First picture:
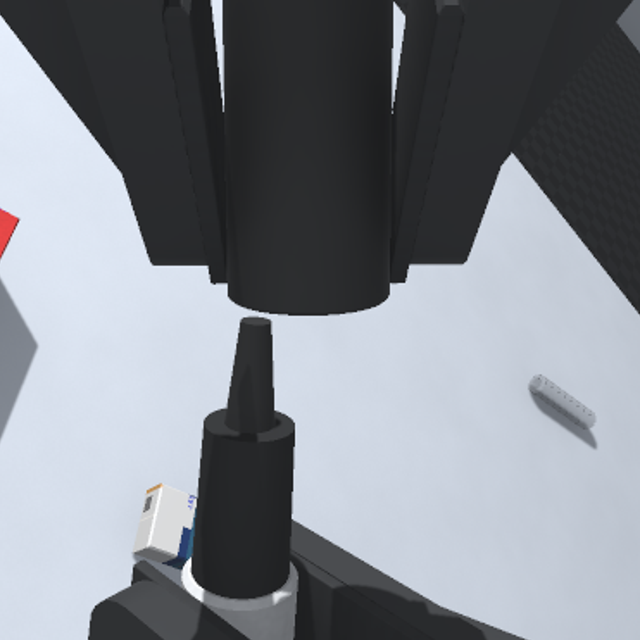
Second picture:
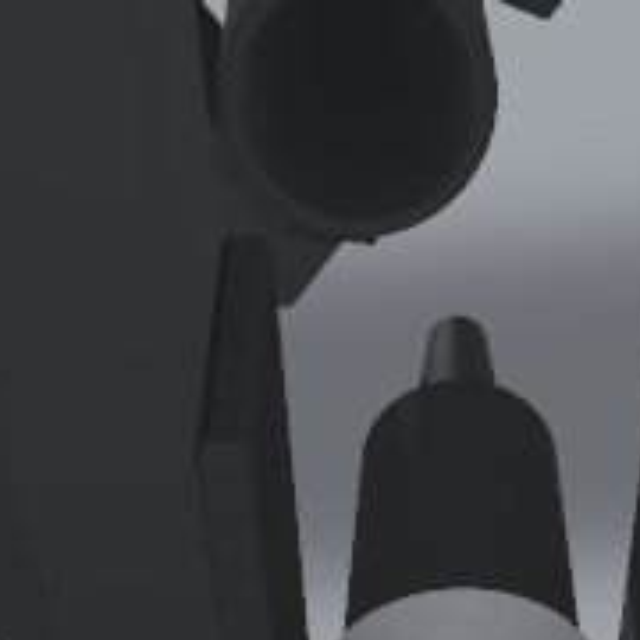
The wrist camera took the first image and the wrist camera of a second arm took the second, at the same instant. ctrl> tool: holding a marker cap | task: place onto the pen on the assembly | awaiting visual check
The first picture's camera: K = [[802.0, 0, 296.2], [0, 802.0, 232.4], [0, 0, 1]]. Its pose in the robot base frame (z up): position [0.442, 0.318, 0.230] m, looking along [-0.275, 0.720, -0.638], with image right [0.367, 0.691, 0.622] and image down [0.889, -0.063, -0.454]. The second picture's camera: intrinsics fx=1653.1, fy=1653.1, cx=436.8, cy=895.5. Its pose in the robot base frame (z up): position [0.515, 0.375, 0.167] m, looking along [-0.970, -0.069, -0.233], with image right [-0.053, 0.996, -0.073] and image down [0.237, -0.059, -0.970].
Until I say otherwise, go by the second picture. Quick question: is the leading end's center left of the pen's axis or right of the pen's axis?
left
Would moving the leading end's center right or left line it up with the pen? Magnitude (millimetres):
5.2 mm right
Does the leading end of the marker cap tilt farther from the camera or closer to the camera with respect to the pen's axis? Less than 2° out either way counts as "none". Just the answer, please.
closer
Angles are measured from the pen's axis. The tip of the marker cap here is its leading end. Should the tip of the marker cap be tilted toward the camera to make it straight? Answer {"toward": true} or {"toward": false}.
{"toward": false}
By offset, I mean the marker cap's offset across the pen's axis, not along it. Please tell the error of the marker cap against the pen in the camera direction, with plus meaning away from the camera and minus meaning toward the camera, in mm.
-9.6 mm
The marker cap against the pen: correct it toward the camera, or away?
away
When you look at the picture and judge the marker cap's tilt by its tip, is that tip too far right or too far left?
The tip is too far right.
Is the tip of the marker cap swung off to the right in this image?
Yes.
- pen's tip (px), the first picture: [256, 320]
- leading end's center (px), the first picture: [308, 296]
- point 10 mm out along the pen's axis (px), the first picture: [262, 219]
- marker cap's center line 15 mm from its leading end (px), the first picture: [307, 116]
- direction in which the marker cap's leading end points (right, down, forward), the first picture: [0.00, 0.99, 0.15]
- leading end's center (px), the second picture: [358, 103]
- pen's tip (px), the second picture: [457, 342]
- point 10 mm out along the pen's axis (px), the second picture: [455, 243]
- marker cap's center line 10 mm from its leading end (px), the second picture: [355, 28]
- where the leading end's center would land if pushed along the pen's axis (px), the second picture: [355, 153]
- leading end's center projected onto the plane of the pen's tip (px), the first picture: [304, 354]
